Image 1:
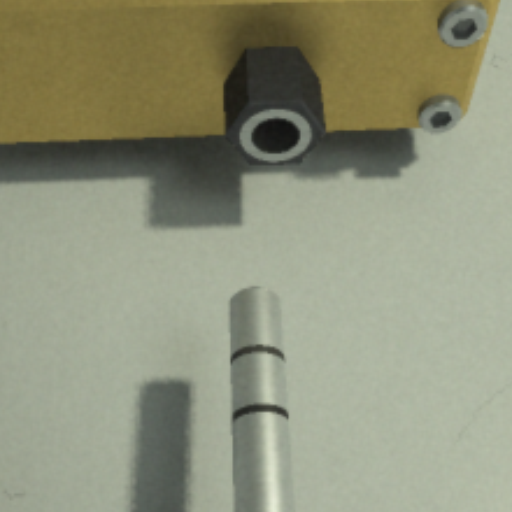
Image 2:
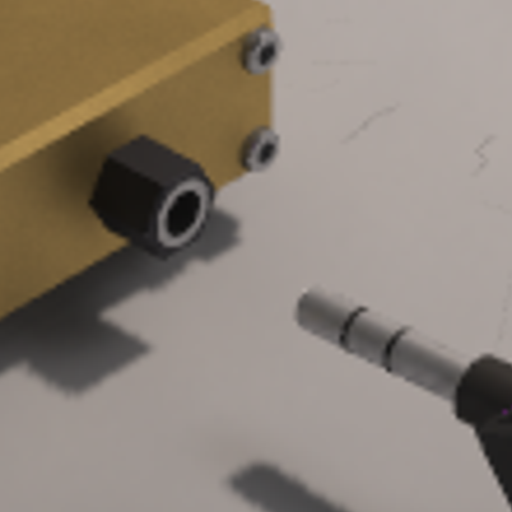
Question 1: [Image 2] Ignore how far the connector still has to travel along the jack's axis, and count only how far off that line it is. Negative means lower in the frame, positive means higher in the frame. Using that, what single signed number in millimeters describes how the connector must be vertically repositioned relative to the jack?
+2.8 mm
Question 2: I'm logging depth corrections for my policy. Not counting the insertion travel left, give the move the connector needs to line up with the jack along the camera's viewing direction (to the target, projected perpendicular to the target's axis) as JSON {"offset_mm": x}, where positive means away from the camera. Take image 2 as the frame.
{"offset_mm": 2.9}
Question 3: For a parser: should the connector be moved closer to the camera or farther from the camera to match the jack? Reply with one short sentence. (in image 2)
It should be moved farther from the camera.
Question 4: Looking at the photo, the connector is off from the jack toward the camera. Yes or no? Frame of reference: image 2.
Yes
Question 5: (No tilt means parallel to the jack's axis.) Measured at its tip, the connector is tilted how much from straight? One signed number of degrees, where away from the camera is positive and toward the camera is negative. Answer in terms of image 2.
+1.9°
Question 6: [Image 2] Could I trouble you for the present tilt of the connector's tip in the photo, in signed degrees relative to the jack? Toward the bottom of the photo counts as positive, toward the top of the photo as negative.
+2.1°
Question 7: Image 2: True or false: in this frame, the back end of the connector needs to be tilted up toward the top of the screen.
False
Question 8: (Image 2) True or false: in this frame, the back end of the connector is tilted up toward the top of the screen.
True
